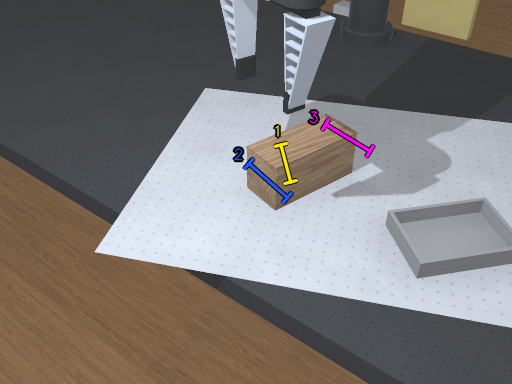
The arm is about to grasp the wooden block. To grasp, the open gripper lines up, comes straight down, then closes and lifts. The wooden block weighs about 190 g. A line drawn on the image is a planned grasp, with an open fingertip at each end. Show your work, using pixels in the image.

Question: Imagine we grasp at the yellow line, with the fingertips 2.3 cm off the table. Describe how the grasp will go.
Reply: Open fingertips: (280, 144) and (290, 182)
Way in: a finger hits the wooden block at (282, 158).
Answer: A finger hits the wooden block on the way in.
